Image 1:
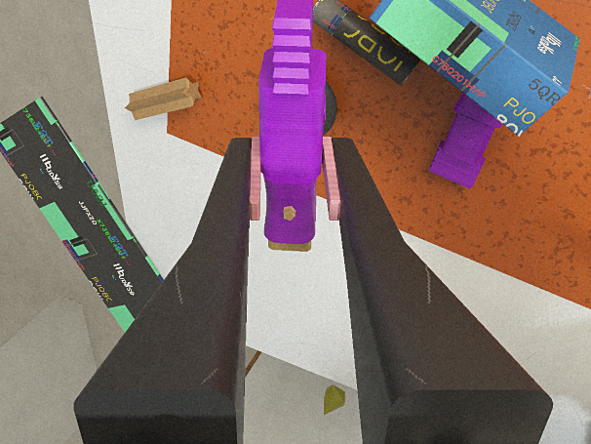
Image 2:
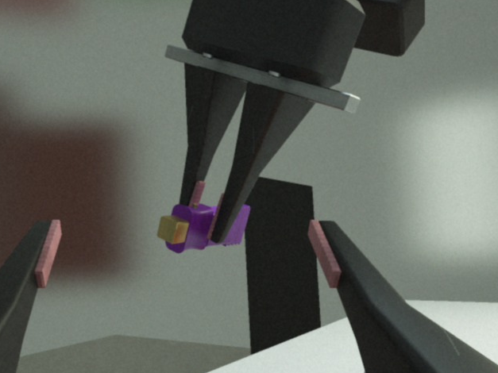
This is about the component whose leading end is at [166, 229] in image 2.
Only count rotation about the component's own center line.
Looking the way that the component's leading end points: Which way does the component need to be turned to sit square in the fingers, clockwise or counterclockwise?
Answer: Counterclockwise
